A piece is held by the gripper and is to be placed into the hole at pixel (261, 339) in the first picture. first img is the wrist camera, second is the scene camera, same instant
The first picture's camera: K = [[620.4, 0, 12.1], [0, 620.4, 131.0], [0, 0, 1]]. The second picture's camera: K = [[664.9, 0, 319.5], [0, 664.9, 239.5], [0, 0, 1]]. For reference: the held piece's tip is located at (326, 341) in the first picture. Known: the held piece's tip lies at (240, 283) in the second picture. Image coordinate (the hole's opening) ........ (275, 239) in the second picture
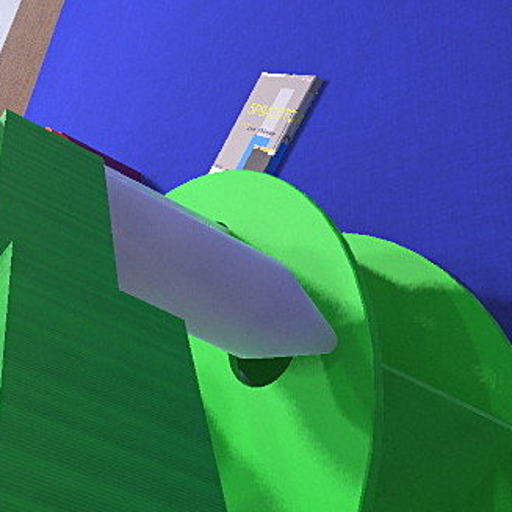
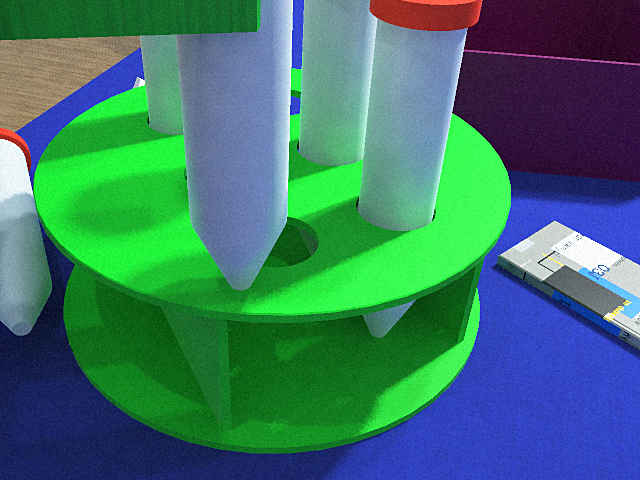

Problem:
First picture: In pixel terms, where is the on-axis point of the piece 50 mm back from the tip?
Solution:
(159, 260)

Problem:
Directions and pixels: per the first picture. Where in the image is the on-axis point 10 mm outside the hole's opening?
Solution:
(232, 325)

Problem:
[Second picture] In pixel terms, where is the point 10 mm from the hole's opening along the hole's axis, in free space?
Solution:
(275, 212)

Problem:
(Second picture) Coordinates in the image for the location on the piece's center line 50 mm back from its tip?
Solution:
(236, 118)

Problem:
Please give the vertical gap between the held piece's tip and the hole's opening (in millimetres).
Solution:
0.2 mm

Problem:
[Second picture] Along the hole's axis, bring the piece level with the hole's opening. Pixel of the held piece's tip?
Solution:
(240, 283)

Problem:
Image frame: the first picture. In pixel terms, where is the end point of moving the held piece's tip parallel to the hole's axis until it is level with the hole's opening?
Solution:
(327, 341)

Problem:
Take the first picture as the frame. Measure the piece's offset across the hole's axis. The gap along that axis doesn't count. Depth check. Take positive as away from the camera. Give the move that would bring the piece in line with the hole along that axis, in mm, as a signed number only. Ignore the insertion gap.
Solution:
+21.4

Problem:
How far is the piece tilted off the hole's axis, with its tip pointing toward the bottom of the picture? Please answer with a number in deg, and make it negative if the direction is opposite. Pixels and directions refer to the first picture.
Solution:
0

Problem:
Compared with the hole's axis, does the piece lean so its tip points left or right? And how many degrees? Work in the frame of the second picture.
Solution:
0°
